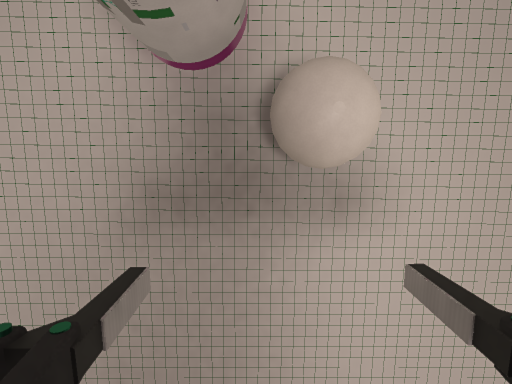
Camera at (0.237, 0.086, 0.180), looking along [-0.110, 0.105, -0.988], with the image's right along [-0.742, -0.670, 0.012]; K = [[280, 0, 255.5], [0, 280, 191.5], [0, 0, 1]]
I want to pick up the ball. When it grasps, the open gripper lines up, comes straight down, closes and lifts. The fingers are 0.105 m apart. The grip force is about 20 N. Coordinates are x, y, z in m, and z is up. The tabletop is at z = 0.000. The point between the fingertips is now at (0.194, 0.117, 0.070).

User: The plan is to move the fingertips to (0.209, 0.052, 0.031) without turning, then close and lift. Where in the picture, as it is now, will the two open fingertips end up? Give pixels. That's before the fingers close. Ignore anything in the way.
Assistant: (235, 137) and (435, 136)

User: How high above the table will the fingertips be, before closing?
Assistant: 0.031 m

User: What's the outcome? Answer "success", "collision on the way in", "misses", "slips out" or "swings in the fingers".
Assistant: success

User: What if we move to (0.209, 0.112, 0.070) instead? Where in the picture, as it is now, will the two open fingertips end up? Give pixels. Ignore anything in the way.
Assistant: (131, 246) and (390, 243)
